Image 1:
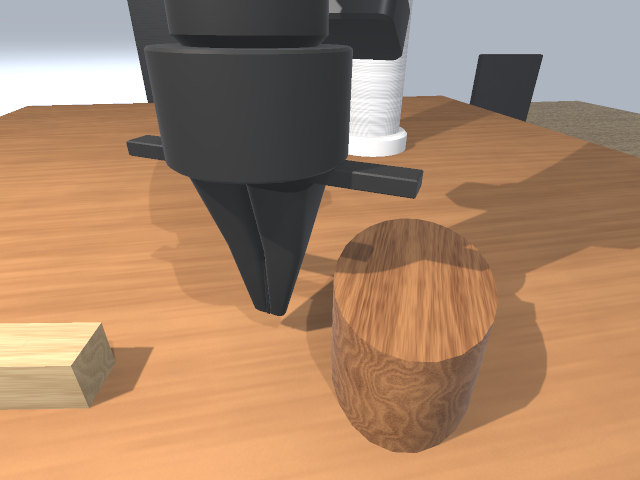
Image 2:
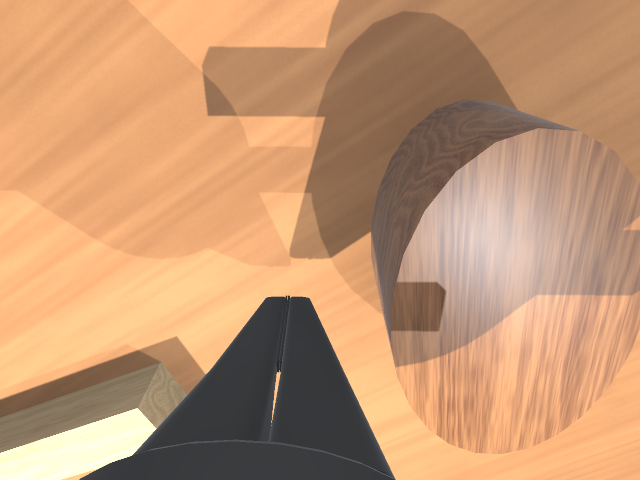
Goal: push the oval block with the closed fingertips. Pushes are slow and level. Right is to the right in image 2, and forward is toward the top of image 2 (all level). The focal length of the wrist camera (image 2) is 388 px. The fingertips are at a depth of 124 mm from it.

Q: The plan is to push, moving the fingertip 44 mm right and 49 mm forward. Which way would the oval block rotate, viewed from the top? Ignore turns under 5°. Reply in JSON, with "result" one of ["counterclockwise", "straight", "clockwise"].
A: {"result": "clockwise"}
